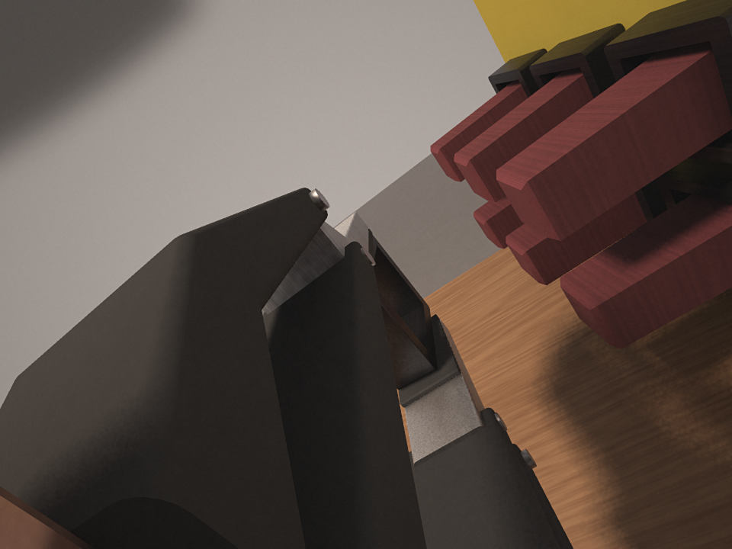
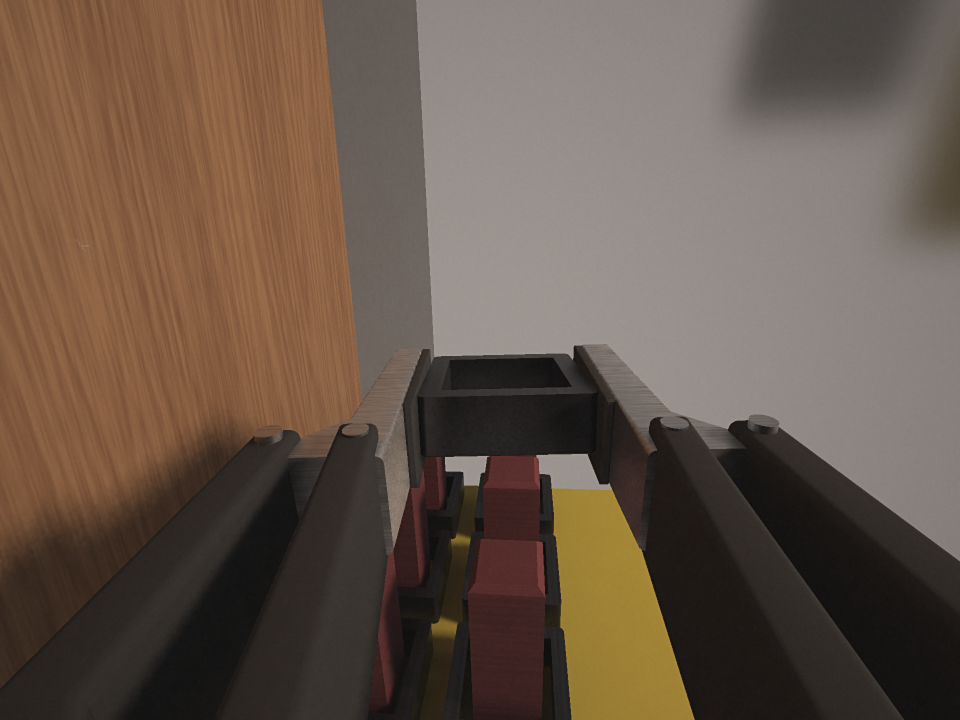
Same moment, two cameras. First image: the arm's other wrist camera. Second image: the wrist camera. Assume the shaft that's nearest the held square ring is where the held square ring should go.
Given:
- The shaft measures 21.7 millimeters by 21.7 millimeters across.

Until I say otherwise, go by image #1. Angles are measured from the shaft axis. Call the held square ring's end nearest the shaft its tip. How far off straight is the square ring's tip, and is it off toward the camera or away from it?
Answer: 6°, toward the camera

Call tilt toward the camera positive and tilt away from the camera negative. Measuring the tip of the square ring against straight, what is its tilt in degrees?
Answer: +6°

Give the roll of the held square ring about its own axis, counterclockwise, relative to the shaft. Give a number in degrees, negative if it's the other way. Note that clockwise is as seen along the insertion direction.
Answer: +5

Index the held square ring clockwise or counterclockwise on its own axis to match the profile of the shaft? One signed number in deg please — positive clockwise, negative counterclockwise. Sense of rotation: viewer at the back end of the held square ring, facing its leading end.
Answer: +5

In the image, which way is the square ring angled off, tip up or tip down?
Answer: Tip down

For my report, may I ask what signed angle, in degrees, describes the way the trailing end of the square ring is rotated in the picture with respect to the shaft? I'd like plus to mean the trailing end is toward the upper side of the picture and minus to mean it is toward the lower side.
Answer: +2°

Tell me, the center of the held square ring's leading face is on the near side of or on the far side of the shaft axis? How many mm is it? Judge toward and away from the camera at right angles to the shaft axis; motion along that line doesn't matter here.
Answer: Near side, 0.4 mm

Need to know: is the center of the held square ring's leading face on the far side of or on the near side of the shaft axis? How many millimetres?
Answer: Near side, 0.4 mm
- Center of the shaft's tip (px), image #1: (521, 207)
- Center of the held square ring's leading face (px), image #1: (400, 294)
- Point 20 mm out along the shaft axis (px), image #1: (466, 245)
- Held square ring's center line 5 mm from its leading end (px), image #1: (388, 301)
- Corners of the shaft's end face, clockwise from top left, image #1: (496, 179), (520, 190), (548, 237), (521, 221)
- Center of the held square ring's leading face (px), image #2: (504, 423)
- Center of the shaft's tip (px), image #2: (507, 560)
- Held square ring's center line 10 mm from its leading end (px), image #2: (503, 387)
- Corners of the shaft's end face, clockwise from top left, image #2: (480, 538), (536, 541), (538, 585), (475, 582)
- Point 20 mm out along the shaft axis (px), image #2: (507, 505)
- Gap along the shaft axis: 46.5 mm
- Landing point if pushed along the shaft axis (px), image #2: (505, 562)
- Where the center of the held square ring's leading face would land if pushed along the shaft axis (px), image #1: (523, 209)
